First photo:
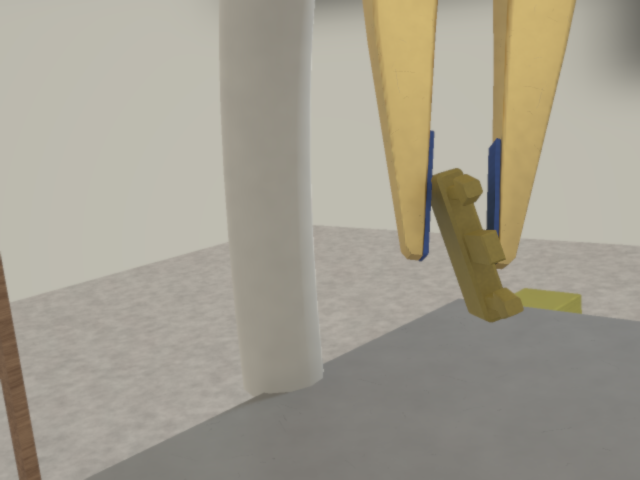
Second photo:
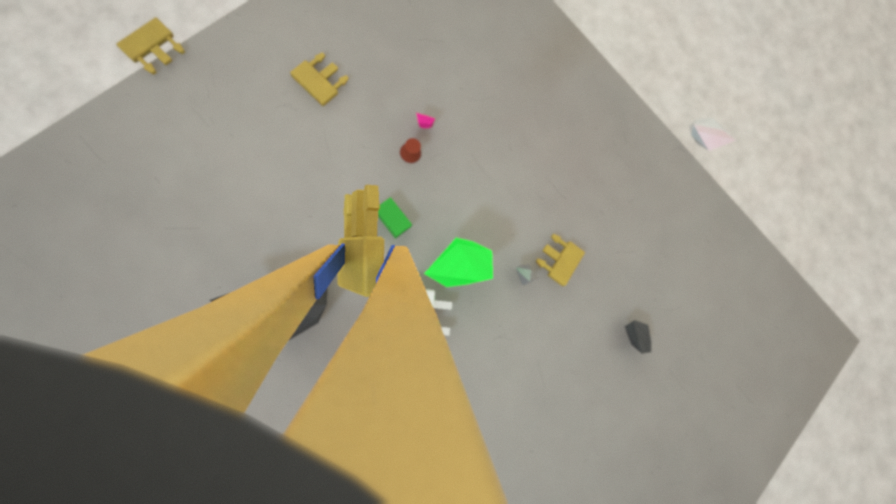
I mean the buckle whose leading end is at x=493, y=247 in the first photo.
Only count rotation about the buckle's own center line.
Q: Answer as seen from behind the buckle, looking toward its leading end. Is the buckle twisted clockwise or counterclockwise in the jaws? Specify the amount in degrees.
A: 26° clockwise
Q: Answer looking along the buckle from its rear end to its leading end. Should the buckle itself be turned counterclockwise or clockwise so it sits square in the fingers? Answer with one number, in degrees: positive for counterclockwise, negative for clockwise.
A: 26
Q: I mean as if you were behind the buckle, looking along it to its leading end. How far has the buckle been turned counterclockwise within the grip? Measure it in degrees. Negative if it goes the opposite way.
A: -26
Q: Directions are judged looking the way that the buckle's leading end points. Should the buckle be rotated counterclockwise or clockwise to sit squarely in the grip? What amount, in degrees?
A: 26° counterclockwise
